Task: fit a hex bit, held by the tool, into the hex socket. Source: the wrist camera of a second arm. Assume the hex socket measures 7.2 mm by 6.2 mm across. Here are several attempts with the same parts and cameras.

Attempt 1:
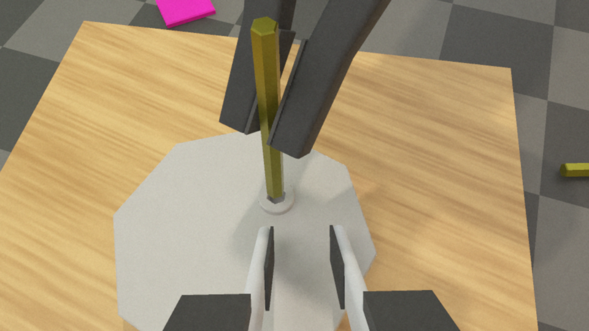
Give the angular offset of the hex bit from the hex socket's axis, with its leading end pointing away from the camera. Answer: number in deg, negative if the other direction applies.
-1
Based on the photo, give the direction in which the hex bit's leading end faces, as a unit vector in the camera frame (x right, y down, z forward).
[0.00, 0.53, 0.85]

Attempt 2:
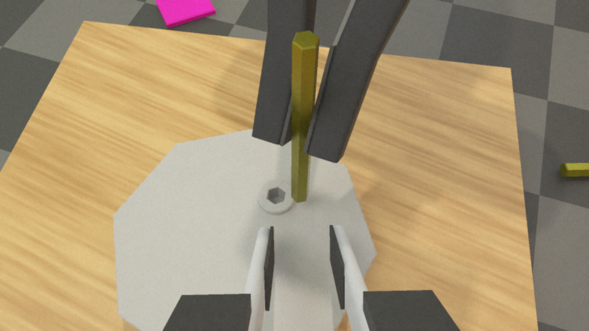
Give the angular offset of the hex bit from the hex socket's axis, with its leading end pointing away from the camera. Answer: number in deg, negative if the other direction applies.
0
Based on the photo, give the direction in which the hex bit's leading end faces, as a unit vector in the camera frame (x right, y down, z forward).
[-0.01, 0.52, 0.86]

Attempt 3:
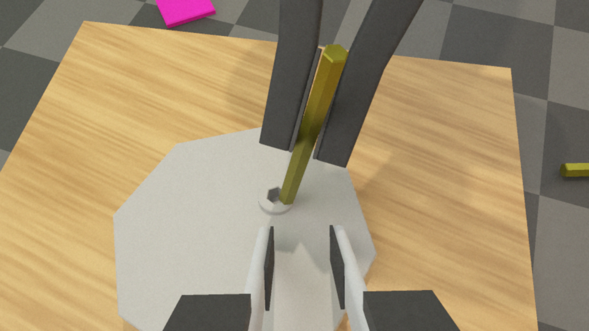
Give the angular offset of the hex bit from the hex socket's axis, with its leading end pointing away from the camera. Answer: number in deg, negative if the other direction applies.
1
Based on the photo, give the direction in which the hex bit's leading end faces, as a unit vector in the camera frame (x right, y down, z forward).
[-0.16, 0.50, 0.85]

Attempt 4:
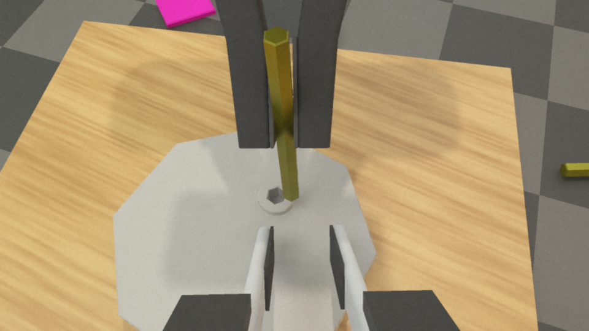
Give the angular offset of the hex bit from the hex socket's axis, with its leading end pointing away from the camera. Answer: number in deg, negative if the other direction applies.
0
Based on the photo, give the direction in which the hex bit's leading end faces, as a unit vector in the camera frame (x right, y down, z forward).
[0.04, 0.52, 0.85]

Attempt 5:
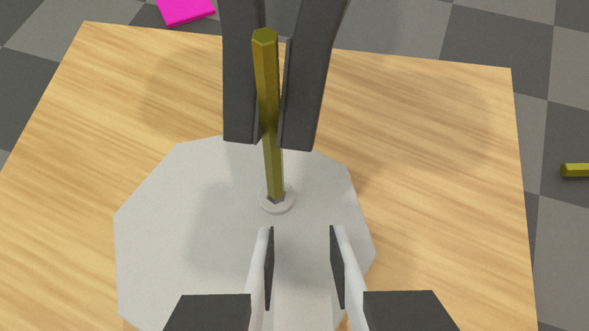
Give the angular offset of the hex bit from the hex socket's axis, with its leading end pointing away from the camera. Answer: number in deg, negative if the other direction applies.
0
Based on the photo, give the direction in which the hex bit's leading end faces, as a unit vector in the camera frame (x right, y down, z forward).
[0.00, 0.52, 0.86]

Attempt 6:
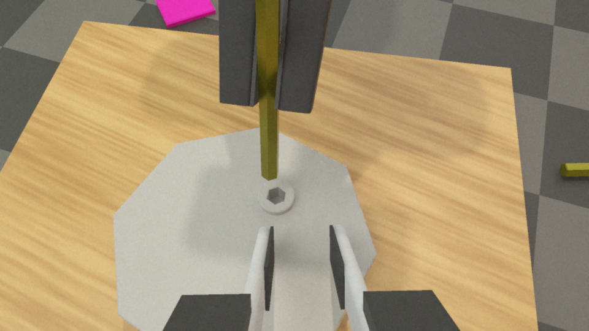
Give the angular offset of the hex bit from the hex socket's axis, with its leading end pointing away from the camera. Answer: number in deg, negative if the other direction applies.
-6
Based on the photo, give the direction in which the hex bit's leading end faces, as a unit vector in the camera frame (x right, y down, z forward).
[-0.03, 0.61, 0.79]

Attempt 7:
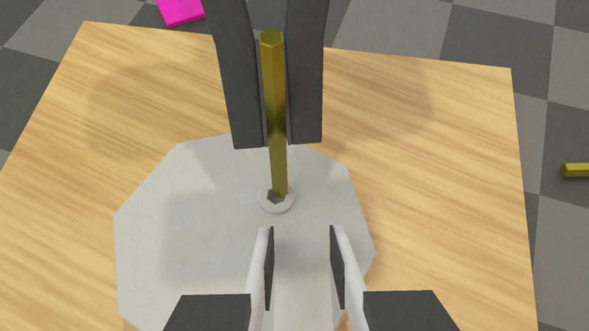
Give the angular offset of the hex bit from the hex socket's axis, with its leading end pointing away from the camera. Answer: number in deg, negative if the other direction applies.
0
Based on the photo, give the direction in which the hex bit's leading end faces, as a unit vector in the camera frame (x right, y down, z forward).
[0.00, 0.52, 0.86]

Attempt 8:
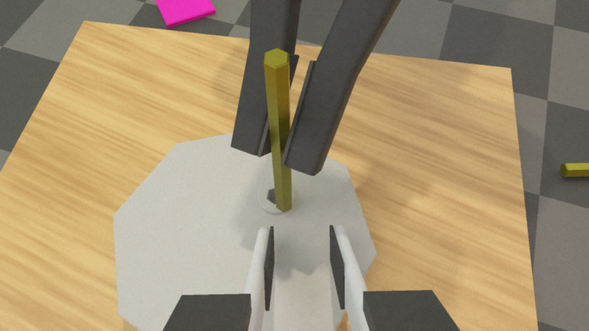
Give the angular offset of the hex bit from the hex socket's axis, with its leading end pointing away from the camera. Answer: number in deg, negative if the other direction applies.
0
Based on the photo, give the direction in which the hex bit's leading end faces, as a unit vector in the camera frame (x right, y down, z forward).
[0.01, 0.51, 0.86]
